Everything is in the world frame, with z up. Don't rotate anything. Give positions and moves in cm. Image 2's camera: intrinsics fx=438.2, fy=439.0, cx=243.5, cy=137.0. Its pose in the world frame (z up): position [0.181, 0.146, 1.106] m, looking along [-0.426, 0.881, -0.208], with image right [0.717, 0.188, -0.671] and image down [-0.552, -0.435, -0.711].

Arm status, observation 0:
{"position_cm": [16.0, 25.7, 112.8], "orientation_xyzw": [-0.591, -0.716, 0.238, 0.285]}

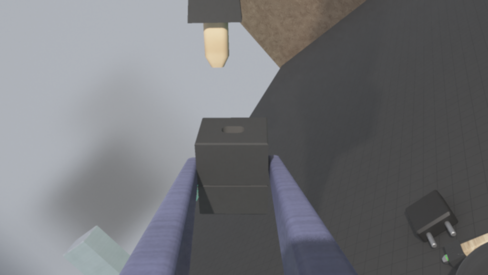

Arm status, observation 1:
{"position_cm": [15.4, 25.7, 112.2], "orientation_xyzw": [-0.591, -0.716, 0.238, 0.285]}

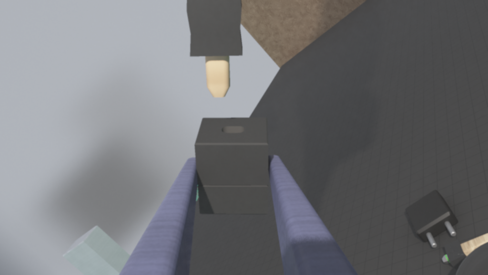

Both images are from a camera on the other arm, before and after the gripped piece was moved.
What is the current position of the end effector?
[15.4, 25.7, 112.2]
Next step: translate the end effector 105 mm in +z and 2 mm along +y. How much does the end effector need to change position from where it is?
[0.0, 0.2, 10.5]
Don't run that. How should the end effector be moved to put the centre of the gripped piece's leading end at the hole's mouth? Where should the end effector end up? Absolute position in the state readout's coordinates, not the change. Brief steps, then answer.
Now at [15.4, 25.7, 112.2]
Move by [-0.5, 0.2, -1.0]
x: 15.4 - 0.5 = 14.9
y: 25.7 + 0.2 = 25.9
z: 112.2 - 1.0 = 111.2
Final answer: [14.9, 25.9, 111.2]
